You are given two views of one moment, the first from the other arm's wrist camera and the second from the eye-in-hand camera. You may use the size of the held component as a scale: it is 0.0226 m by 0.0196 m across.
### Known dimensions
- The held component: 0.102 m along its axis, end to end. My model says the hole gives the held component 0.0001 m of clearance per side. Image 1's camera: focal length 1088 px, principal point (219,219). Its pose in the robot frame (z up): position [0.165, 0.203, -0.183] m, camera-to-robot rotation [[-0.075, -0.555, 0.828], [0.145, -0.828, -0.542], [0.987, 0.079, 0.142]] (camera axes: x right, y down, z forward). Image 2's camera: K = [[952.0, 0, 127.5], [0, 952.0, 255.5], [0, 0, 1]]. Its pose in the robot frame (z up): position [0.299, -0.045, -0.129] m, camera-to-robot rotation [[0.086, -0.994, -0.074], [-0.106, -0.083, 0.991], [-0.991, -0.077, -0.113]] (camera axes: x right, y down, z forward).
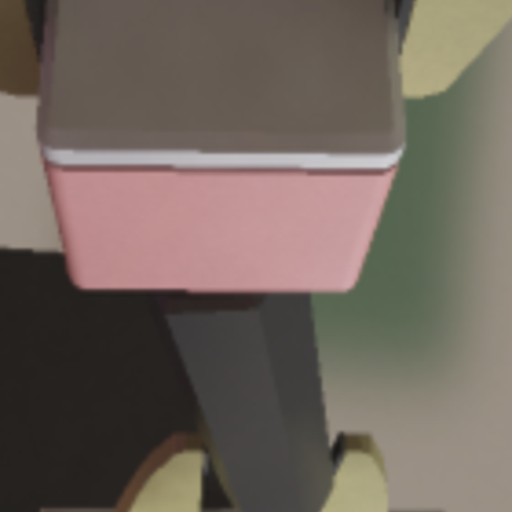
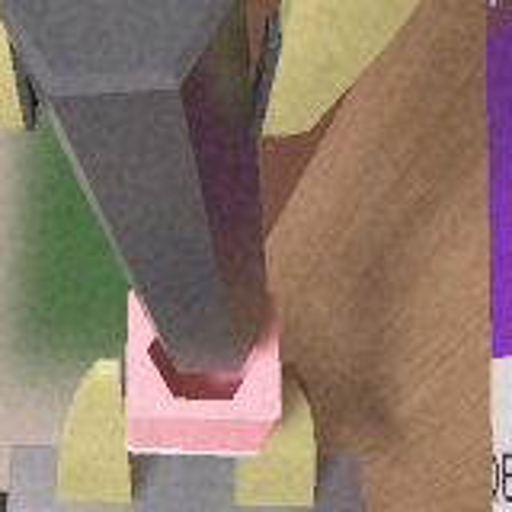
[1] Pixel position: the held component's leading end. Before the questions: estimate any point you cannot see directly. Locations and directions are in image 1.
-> (210,236)
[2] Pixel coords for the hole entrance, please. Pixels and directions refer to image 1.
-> (213,175)
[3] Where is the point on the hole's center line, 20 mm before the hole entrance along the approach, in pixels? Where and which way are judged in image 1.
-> (210,251)
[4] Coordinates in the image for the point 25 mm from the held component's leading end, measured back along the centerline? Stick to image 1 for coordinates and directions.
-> (234,324)
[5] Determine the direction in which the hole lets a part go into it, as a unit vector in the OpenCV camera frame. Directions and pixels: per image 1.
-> [0.03, -0.45, -0.89]
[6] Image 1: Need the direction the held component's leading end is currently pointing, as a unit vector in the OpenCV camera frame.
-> [-0.13, -0.52, -0.85]
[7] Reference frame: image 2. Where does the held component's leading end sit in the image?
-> (208,322)
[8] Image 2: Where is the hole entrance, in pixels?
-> (202,352)
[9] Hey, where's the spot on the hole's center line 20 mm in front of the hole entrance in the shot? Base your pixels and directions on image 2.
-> (210,314)
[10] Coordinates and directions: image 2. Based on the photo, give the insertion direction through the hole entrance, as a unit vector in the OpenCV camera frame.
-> [0.00, 0.43, 0.90]
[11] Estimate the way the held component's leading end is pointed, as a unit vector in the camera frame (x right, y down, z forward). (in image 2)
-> [0.16, 0.35, 0.92]
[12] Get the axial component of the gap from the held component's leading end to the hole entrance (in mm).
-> 16
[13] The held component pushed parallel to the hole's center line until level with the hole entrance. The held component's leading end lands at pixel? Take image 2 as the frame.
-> (202,351)
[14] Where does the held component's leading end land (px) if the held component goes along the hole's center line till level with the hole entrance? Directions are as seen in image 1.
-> (213,174)
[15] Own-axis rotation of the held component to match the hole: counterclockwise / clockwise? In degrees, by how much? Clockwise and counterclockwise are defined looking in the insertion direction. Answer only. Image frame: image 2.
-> 0 degrees
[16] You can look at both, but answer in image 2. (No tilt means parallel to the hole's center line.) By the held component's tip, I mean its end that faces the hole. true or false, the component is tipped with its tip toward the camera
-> false
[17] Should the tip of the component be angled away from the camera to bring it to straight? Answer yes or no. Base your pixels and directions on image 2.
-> no
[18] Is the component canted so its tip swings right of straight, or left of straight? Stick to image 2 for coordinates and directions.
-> Right
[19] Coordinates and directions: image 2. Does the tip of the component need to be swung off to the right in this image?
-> No.
